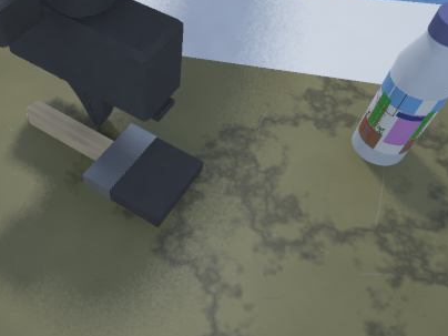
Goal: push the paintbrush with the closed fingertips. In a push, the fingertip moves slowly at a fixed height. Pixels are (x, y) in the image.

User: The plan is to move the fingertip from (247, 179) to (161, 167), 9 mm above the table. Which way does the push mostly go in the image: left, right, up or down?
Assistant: left

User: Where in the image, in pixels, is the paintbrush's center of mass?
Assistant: (119, 159)

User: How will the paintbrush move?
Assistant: It slides along with almost no turn.
